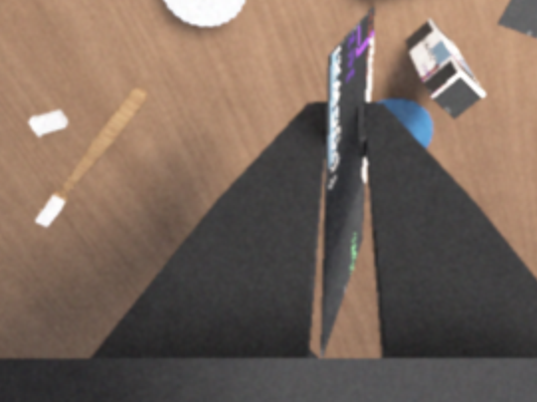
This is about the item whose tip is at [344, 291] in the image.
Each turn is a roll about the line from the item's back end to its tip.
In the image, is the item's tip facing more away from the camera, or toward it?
away
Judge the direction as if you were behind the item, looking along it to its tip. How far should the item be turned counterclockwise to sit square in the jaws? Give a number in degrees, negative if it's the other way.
13
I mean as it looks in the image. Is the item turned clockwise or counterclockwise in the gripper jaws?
clockwise
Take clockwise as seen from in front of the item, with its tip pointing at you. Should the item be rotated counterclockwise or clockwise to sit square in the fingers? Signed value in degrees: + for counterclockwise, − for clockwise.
-13
